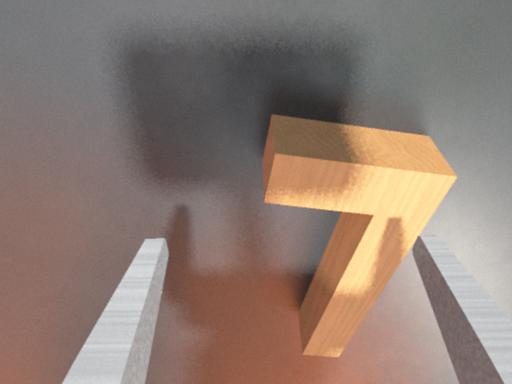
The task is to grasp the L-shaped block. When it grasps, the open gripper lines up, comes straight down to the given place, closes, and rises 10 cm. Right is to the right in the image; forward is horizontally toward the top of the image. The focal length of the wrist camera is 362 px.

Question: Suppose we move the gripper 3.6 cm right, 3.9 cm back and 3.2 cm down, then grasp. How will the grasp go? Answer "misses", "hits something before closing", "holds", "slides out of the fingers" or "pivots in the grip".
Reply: holds

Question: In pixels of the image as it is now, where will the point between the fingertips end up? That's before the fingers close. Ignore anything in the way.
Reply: (364, 248)

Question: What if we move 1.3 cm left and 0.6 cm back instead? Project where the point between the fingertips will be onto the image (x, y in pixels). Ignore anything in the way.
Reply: (247, 258)

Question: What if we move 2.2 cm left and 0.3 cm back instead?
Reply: (214, 252)

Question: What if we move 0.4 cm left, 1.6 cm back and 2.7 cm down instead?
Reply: (270, 217)

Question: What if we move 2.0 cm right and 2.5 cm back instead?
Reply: (347, 293)

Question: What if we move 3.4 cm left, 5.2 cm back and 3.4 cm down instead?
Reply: (200, 264)
